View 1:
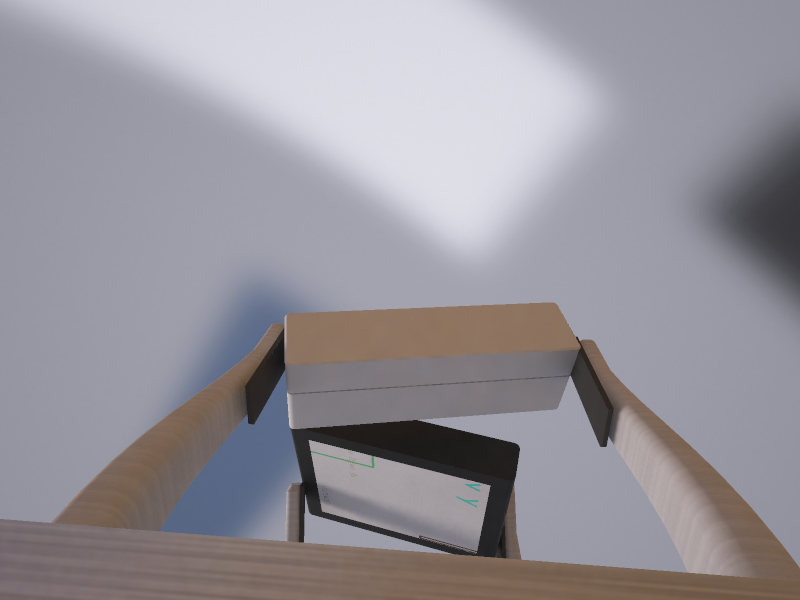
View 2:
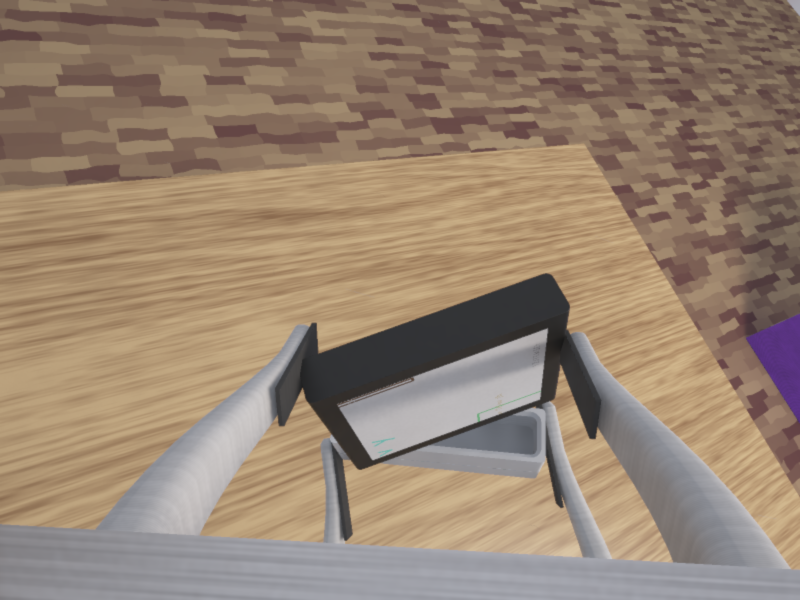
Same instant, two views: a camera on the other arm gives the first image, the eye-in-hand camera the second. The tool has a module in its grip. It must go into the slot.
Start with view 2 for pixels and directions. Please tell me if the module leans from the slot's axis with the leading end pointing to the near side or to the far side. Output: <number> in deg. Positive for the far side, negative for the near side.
-3
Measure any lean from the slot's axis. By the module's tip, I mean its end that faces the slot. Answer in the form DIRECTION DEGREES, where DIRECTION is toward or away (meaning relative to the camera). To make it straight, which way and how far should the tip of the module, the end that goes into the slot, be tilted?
away 3
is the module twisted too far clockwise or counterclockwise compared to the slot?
counterclockwise
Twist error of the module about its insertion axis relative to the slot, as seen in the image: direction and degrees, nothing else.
counterclockwise 25°
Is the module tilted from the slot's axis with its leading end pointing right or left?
right
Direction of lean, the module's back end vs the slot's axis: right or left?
left
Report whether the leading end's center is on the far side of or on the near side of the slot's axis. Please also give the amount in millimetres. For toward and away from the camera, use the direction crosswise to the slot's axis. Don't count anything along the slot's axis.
2.5 mm to the near side
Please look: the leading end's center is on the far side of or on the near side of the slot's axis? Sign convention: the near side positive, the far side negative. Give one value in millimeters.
2.5
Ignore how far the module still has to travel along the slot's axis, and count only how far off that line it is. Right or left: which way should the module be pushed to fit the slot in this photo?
It should be pushed to the left.
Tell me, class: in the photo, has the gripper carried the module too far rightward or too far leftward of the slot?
It has carried it too far rightward.
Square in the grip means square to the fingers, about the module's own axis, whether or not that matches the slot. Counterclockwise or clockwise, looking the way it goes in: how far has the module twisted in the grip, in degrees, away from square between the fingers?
counterclockwise, 21 degrees
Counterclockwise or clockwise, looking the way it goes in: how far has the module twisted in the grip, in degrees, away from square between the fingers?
counterclockwise, 21 degrees
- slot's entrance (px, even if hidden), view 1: (423, 392)
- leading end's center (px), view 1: (402, 434)
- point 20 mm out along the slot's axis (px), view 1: (416, 436)
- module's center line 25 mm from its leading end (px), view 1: (402, 478)
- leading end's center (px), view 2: (451, 417)
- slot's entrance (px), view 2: (437, 425)
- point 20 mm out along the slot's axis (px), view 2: (435, 406)
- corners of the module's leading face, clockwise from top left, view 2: (347, 435), (540, 365), (557, 398), (356, 471)
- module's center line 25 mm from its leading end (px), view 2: (443, 385)
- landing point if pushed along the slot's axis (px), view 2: (451, 432)
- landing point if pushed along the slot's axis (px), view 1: (406, 398)
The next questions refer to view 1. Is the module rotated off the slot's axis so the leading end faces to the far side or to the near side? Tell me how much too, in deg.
4° to the near side
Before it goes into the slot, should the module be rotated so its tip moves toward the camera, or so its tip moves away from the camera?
It should be rotated so its tip moves away from the camera.
